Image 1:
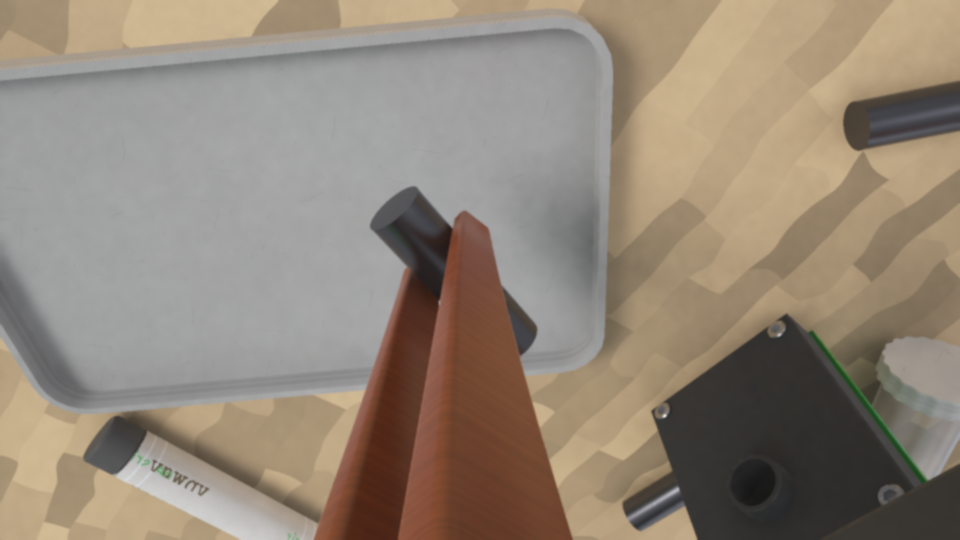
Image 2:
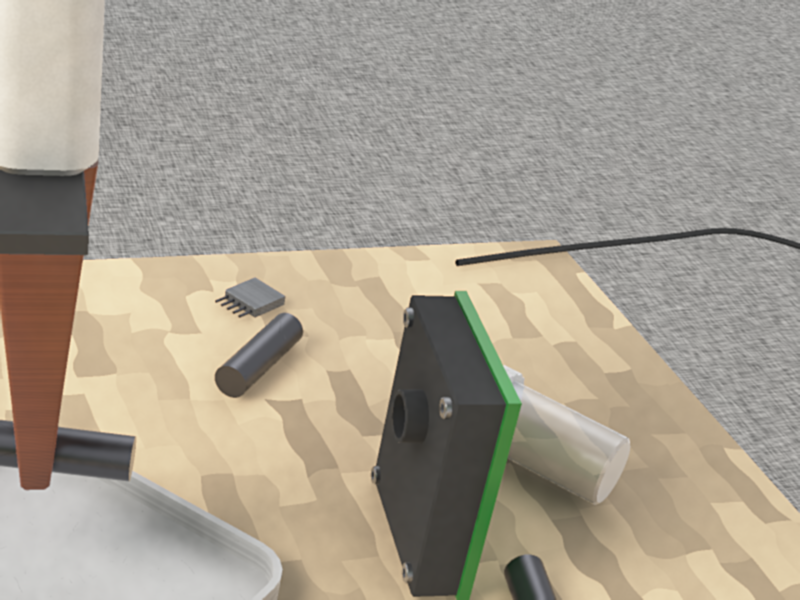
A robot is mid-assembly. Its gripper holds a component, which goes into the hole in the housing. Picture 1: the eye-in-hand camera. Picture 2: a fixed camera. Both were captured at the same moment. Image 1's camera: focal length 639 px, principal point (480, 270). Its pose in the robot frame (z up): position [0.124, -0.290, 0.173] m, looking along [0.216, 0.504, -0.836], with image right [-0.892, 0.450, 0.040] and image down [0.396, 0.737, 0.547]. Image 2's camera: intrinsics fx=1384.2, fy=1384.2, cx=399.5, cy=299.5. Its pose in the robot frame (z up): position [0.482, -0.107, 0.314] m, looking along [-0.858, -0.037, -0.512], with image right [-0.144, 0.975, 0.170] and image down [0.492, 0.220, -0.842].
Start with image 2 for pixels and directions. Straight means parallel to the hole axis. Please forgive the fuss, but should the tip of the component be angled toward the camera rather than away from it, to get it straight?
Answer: No
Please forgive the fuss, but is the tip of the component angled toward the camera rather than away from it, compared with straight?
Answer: Yes
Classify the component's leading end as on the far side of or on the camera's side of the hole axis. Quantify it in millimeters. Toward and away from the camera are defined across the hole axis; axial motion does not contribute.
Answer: camera's side, 3.3 mm
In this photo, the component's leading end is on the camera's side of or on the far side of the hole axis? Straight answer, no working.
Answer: camera's side
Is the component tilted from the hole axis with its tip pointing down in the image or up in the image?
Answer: down
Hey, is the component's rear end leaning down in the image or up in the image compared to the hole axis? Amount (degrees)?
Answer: up, 7 degrees
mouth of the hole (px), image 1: (752, 482)
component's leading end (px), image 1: (514, 340)
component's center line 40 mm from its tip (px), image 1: (415, 231)
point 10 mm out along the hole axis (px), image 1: (732, 467)
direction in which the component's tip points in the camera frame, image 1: [0.59, 0.67, 0.46]
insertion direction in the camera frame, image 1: [0.74, 0.54, 0.39]
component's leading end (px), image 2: (132, 458)
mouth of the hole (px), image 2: (398, 416)
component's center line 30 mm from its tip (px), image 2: (31, 446)
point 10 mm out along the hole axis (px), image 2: (368, 416)
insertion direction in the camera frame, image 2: [0.96, 0.03, 0.28]
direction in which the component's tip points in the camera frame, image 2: [0.99, 0.13, 0.10]
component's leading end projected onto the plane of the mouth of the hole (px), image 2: (401, 456)
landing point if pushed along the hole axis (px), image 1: (713, 477)
